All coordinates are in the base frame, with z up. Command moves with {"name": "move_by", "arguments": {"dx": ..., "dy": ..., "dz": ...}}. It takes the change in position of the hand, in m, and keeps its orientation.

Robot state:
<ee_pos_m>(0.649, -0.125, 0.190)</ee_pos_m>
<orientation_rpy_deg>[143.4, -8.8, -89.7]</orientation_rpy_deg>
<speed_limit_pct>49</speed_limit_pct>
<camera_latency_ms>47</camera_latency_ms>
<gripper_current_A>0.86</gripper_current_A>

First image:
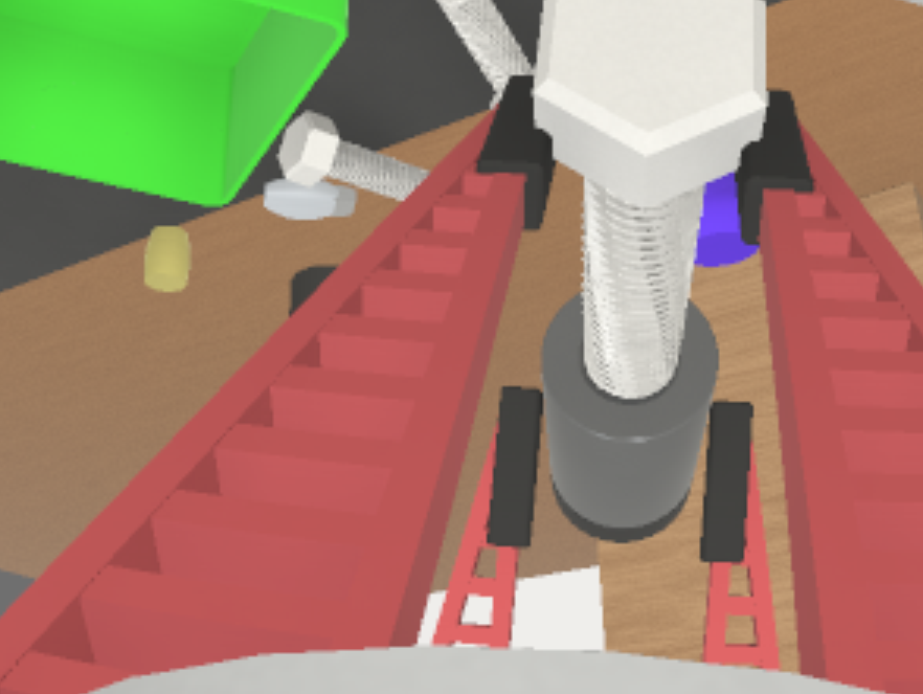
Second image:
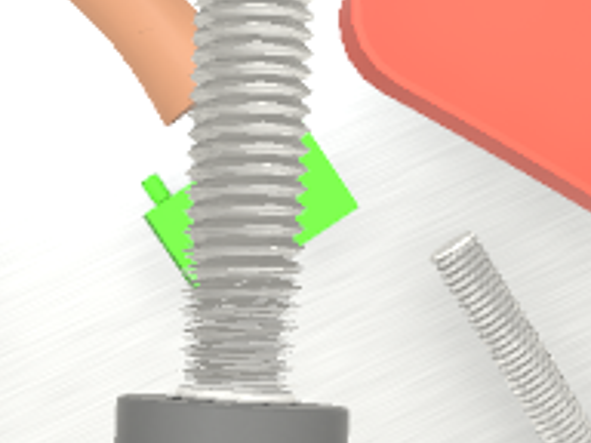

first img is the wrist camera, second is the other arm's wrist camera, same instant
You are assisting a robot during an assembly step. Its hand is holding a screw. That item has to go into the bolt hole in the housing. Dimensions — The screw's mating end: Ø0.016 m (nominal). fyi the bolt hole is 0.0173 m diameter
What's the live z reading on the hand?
0.190 m
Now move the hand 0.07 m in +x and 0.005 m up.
{"name": "move_by", "arguments": {"dx": 0.070, "dy": 0.000, "dz": 0.005}}
